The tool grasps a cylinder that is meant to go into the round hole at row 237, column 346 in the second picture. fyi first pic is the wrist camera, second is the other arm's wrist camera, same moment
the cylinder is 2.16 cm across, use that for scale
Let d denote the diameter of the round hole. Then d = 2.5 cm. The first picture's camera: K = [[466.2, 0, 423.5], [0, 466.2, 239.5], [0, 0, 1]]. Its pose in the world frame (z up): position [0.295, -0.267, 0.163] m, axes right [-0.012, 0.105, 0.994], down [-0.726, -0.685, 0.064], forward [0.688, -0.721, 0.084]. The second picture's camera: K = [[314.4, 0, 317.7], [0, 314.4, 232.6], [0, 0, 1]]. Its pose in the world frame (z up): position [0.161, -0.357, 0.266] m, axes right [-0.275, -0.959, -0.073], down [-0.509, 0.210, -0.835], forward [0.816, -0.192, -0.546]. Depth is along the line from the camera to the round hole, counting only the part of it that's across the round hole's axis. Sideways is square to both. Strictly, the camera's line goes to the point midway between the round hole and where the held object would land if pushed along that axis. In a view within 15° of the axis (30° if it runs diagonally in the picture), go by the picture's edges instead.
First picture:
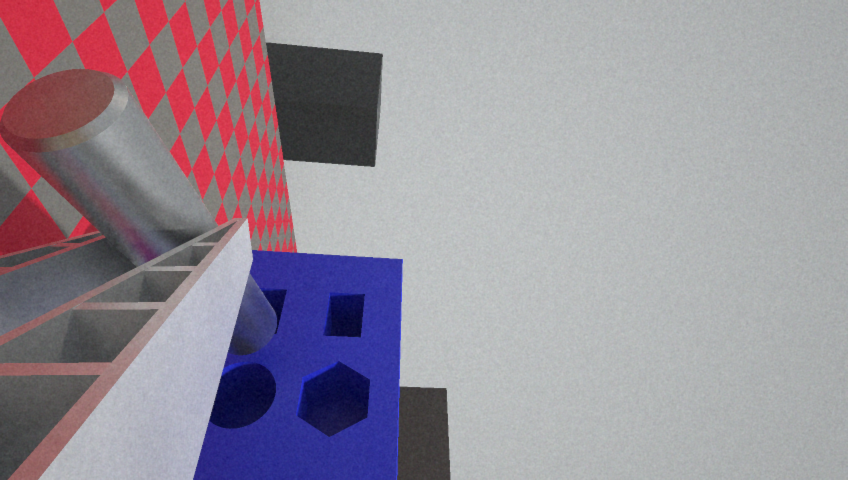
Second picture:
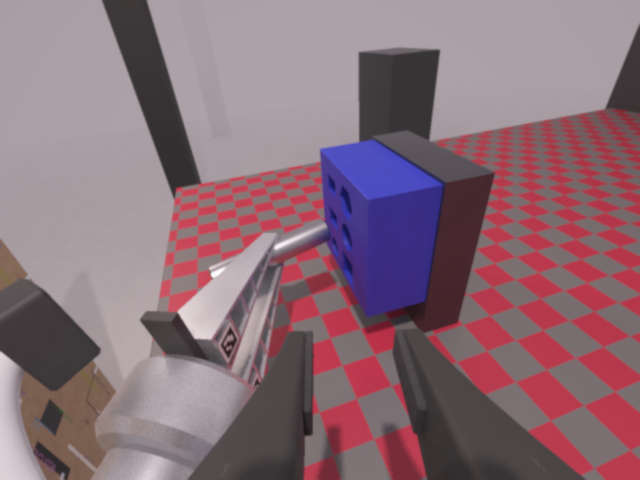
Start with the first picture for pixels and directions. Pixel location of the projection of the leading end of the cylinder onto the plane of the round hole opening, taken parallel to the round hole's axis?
(253, 345)
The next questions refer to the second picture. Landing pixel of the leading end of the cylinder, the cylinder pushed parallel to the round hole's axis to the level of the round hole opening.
(339, 226)
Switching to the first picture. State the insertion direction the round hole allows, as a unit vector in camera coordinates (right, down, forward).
[-0.10, 0.69, 0.72]
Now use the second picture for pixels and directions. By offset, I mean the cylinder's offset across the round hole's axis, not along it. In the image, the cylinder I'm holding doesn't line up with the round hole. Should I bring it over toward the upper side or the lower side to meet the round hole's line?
lower
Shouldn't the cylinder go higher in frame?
No
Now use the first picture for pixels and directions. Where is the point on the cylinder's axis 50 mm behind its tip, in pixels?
(189, 257)
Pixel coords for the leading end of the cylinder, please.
(248, 328)
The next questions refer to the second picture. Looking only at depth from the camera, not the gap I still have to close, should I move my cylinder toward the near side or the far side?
Toward the near side.
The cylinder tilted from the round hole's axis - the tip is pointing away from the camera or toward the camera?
away
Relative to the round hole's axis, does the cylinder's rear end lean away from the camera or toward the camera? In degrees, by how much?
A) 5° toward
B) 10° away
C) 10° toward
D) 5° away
A
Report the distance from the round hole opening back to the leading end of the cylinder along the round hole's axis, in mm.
12.3 mm
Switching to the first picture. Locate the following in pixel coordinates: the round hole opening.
(239, 393)
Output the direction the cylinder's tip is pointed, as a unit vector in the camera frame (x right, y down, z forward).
[0.01, 0.55, 0.84]
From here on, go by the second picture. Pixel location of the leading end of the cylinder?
(326, 229)
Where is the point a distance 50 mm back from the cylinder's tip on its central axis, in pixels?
(274, 251)
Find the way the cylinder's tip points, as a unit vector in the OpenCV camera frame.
[0.88, -0.39, 0.27]
